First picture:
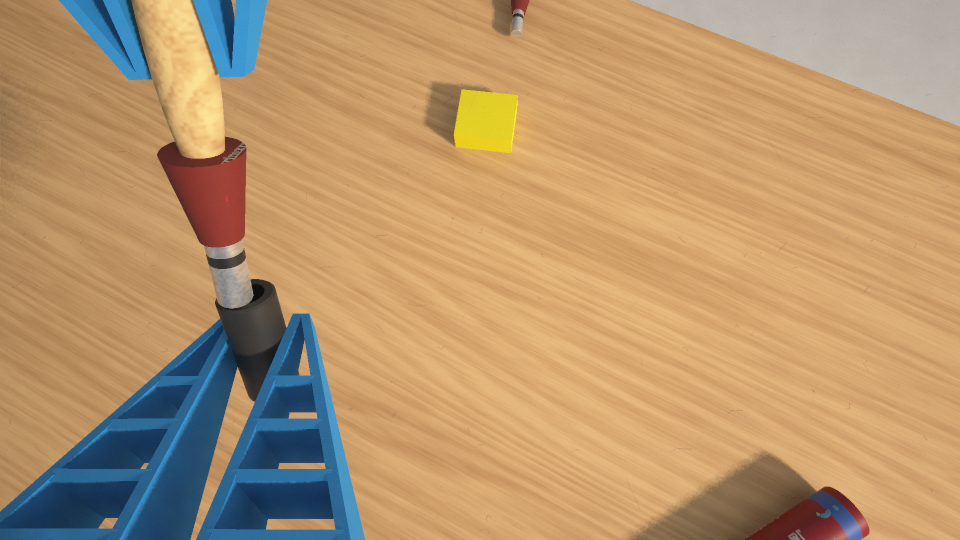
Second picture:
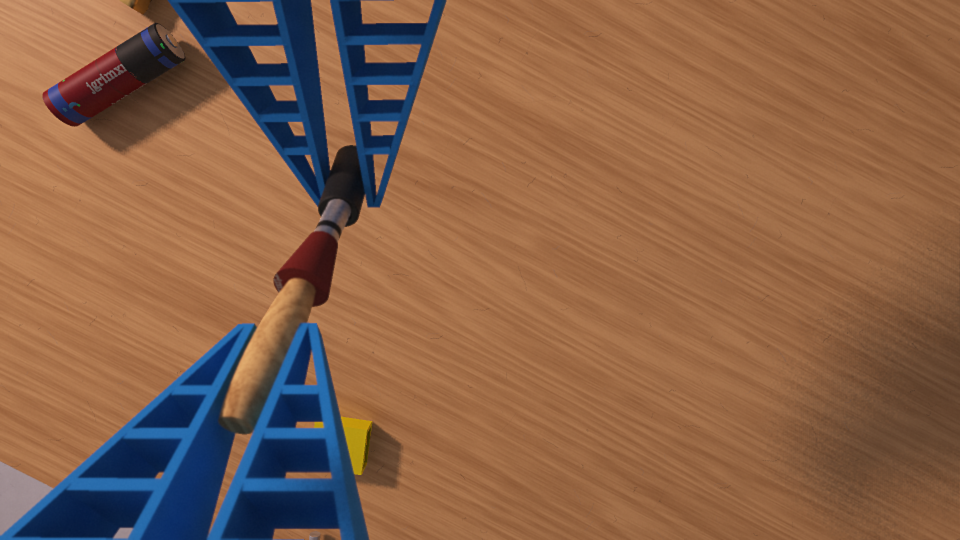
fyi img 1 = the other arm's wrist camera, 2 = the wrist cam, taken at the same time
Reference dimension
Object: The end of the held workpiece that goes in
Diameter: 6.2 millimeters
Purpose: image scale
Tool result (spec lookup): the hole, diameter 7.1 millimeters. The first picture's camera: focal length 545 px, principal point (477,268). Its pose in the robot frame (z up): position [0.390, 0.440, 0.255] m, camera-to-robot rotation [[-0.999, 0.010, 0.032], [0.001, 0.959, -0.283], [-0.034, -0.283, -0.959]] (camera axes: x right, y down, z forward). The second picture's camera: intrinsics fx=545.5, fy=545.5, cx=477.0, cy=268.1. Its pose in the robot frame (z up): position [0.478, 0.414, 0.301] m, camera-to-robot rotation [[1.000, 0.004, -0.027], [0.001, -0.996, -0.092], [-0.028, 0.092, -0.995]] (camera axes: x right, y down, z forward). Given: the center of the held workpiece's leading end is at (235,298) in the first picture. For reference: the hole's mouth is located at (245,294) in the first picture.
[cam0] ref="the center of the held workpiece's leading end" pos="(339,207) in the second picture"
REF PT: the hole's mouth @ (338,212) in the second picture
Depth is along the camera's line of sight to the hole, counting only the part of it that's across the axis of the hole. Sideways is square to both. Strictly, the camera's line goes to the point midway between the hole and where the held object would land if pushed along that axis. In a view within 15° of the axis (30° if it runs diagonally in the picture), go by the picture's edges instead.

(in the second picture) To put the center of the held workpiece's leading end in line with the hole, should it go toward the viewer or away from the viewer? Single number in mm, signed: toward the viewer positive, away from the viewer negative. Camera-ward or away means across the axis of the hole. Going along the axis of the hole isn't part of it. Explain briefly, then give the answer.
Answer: The second picture: tip at (339,207), hole at (338,212)
The first picture: tip at (235,298), hole at (245,294)
Let g be the gap along the axis, d the offset away from the second picture's camera, and s the offset to the right in the second picture
s ≈ 0.0 mm
In the second picture it looks -1.3 mm out along the axis: 0.67 g + 0.74 d = -1.3
In the first picture it looks -1.8 mm across the axis (right is positive): 0.81 d - 0.59 s = -1.8
Solving: g = 0.5 mm, d = -2.2 mm
Final answer: -2.2
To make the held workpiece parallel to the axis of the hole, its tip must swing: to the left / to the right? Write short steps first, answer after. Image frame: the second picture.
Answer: Tip at (339,207)
50 mm back along its center line: (264,364)
If it were straight, that would be at (289,368)
The difference has a component of 25.1 px to the left
At about 5.28 px/mm, that's 25.1 / 5.28 = 4.8 mm
Its back end leans asin(4.8 / 50) = 6° that way, so its tip points to the right
Final answer: Left
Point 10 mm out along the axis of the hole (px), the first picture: (230,248)
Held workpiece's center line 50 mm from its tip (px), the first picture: (170,3)
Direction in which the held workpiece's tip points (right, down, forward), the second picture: [0.12, -0.70, 0.70]
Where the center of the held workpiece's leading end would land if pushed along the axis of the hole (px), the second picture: (340,206)
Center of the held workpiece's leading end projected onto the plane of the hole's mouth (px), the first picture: (236,300)
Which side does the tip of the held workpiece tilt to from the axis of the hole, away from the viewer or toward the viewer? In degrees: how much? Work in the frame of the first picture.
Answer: Away, 4°
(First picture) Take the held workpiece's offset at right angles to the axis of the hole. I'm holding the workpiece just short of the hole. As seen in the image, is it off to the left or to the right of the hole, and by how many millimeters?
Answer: To the left, 1.8 mm
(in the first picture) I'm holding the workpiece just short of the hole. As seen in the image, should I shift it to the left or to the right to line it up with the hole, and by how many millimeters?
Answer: To the right, 1.8 mm
